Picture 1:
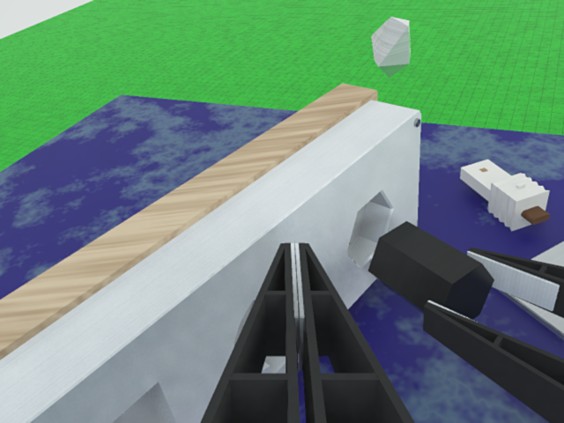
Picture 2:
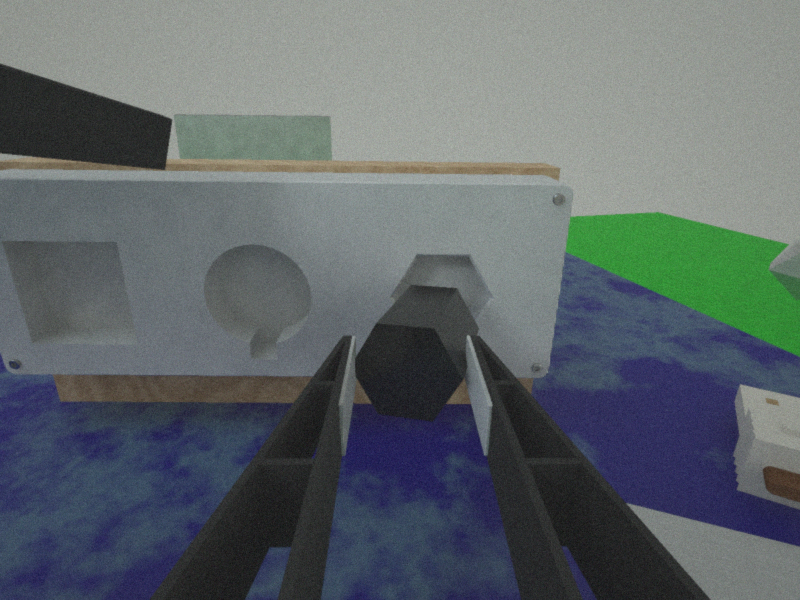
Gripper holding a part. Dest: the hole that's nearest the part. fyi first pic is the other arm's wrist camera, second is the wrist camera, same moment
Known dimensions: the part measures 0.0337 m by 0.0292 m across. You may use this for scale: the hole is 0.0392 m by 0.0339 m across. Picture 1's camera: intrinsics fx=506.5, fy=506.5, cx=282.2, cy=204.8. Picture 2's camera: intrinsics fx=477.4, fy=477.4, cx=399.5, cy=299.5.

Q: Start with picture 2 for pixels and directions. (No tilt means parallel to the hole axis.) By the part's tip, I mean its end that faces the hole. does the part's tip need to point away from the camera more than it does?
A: no
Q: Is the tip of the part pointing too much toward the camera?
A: No
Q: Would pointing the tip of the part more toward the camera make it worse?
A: No
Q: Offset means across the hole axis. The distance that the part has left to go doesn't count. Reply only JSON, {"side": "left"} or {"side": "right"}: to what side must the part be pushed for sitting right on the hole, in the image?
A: {"side": "right"}
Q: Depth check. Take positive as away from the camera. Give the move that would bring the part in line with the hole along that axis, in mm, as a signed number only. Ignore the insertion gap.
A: -3
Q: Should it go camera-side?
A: Yes.
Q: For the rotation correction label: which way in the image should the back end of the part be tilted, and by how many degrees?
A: Right, 14°
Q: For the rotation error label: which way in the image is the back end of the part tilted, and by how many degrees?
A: Left, 14°
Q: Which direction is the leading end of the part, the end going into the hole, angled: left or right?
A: right
